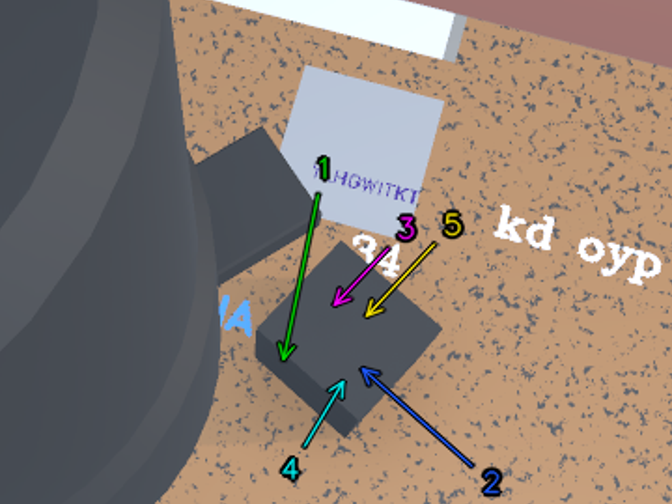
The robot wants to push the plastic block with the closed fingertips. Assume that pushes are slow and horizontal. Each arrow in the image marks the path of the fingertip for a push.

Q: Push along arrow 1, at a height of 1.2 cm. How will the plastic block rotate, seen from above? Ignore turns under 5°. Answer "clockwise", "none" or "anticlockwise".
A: anticlockwise
